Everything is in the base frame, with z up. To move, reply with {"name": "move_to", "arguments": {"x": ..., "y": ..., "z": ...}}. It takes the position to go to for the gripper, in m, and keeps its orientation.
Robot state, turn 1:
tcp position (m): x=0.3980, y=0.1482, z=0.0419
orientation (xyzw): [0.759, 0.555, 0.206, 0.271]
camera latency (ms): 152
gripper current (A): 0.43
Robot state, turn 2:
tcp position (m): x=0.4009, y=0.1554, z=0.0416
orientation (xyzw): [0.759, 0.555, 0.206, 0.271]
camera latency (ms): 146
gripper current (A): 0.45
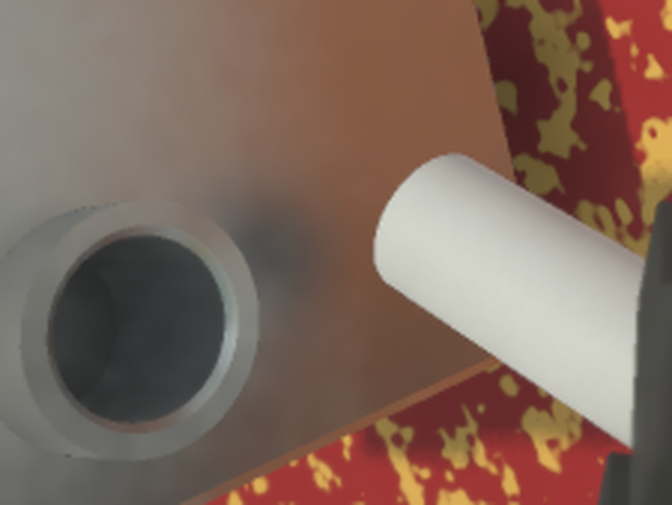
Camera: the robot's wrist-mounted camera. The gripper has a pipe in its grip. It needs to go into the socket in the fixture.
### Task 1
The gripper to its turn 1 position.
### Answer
{"name": "move_to", "arguments": {"x": 0.3980, "y": 0.1482, "z": 0.0419}}
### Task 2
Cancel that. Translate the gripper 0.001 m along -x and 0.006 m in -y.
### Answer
{"name": "move_to", "arguments": {"x": 0.3999, "y": 0.1494, "z": 0.0416}}
